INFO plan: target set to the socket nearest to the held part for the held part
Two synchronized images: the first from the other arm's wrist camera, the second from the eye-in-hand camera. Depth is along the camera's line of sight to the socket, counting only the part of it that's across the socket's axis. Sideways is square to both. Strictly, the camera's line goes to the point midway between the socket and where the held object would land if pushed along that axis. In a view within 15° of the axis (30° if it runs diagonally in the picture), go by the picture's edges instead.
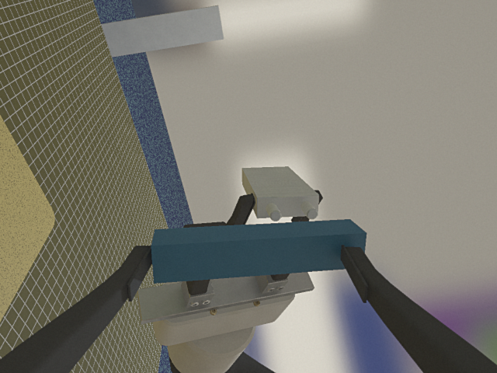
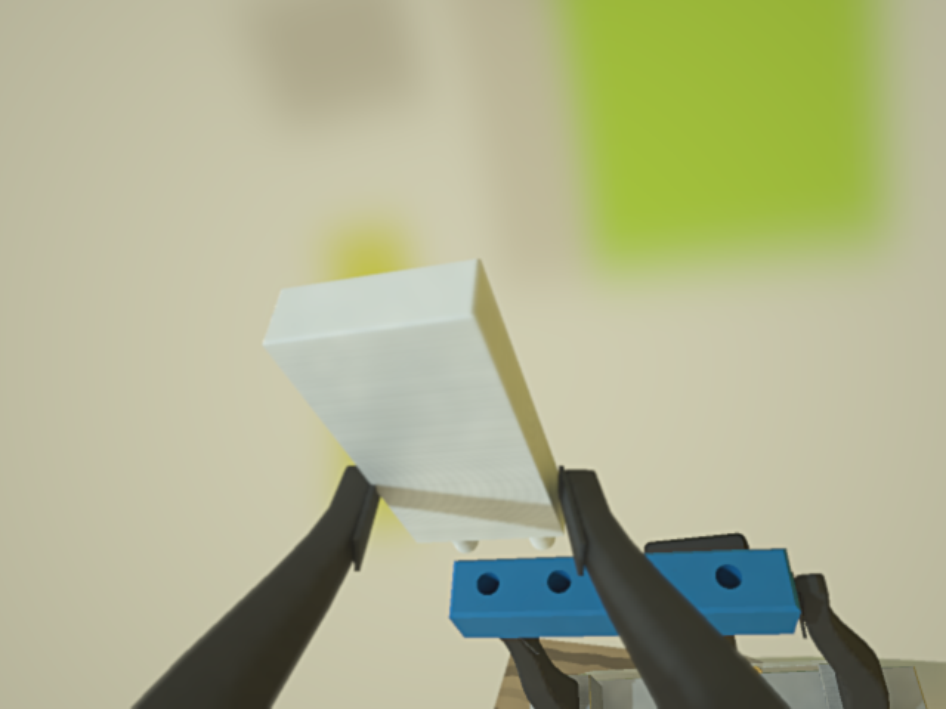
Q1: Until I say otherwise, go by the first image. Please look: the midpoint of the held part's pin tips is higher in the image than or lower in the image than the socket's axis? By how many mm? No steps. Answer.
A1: 2.0 mm higher

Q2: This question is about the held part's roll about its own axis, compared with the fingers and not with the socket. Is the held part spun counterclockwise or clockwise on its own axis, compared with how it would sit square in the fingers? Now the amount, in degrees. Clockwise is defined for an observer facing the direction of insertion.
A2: 4° clockwise

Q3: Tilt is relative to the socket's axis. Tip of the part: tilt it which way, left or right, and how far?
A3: 2° to the right

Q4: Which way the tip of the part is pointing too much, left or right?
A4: It points too much to the left.

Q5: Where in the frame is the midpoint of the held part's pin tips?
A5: (294, 215)

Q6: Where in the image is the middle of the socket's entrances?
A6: (306, 235)

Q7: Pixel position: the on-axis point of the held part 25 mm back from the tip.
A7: (282, 199)

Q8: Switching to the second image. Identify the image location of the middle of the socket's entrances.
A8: (523, 582)

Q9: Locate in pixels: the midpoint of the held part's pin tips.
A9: (505, 541)

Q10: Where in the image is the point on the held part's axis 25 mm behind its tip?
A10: (474, 487)

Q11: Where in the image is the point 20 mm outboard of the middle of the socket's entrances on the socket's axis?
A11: (505, 547)

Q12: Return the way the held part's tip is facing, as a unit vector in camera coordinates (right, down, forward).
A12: [0.27, 0.62, 0.74]

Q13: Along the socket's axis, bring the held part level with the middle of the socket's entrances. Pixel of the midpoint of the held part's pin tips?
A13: (521, 574)

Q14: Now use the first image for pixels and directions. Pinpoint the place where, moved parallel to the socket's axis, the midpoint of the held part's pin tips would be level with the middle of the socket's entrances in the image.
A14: (307, 231)

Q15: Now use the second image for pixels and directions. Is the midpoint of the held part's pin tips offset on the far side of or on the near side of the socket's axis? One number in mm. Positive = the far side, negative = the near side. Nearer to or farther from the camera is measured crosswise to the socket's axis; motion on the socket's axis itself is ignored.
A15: 1.9
